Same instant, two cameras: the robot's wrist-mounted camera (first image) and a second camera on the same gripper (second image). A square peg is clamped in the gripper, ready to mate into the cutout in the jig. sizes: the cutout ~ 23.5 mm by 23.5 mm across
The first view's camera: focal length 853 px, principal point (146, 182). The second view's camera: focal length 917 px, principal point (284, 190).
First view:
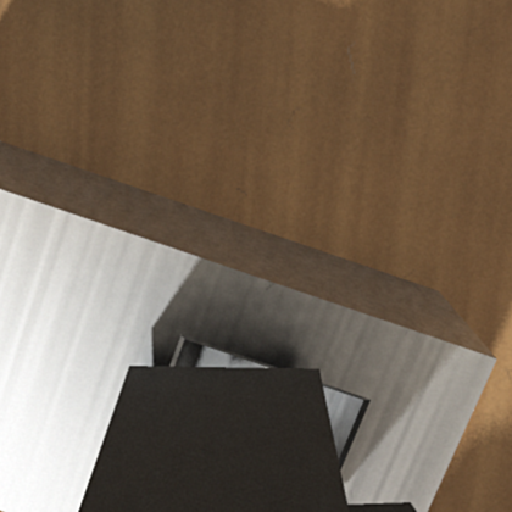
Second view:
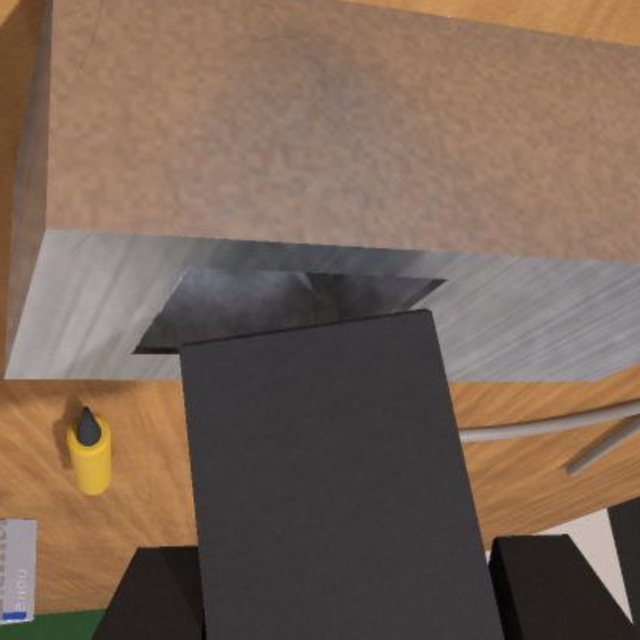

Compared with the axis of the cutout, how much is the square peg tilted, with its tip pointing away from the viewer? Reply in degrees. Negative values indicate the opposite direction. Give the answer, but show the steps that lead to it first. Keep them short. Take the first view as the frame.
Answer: Tip at (224, 453)
10 mm back along its center line: (222, 497)
If it were straight, that would be at (227, 499)
The difference has a component of 2.0 px toward the viewer
At about 8.23 px/mm, that's 2.0 / 8.23 = 0.2 mm
Its tail end leans asin(0.2 / 10) = 1° that way, so its tip points away from the viewer
=> +1
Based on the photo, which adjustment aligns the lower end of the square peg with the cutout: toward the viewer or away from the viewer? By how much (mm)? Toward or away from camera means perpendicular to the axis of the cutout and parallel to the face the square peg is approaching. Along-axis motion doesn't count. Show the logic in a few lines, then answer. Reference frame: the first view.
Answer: The first view: tip at (224, 453), cutout at (241, 453)
The second view: tip at (304, 356), cutout at (278, 319)
Let g be the gap along the axis, d the offset away from the first view's camera, and s the offset to the right in the first view
s ≈ -2.1 mm
In the first view it looks -0.2 mm out along the axis: 0.49 g + 0.87 d + 0.02 s = -0.2
In the second view it looks 3.9 mm out along the axis: 0.95 g - 0.31 d + 0.02 s = 3.9
Solving: g = 3.5 mm, d = -2.1 mm
=> Away, 2.1 mm
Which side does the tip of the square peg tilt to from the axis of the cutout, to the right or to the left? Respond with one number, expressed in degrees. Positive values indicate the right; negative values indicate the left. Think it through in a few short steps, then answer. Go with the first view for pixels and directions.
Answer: Tip at (224, 453)
10 mm back along its center line: (222, 497)
If it were straight, that would be at (227, 499)
The difference has a component of 5.0 px to the left
At about 9.07 px/mm, that's 5.0 / 9.07 = 0.6 mm
Its tail end leans asin(0.6 / 10) = 3° that way, so its tip points to the right
=> +3
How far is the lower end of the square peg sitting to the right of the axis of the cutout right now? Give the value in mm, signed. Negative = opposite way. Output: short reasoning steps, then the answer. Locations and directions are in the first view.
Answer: Tip at (224, 453), cutout at (241, 453)
Gap along the axis ≈ 3.5 mm
Pushed straight in, it lands at (223, 439)
Its miss has a component of 17.0 px to the left
Scale that way ≈ 7.95 px/mm
Offset = 17.0 / 7.95 = 2.1 mm
=> -2.1
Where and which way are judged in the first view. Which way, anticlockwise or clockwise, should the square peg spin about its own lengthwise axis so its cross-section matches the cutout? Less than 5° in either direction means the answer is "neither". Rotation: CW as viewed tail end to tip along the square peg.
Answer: Clockwise
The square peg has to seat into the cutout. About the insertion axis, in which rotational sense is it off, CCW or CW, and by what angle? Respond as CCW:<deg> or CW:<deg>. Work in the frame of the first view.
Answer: CCW:21
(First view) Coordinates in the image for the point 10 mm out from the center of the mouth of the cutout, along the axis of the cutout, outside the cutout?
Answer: (246, 497)
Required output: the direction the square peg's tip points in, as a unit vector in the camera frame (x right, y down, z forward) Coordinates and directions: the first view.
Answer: [0.12, -0.18, 0.98]
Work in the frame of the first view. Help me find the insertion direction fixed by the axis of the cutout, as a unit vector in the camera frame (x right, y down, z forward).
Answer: [0.06, -0.20, 0.98]
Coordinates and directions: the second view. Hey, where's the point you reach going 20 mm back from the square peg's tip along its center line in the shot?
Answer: (338, 572)
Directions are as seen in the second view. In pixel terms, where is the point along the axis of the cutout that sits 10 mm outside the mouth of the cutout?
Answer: (287, 420)
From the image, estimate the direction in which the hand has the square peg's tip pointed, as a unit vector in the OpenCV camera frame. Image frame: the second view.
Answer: [-0.14, -0.90, 0.42]
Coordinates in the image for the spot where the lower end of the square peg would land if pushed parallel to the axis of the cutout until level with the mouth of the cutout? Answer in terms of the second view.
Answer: (301, 323)
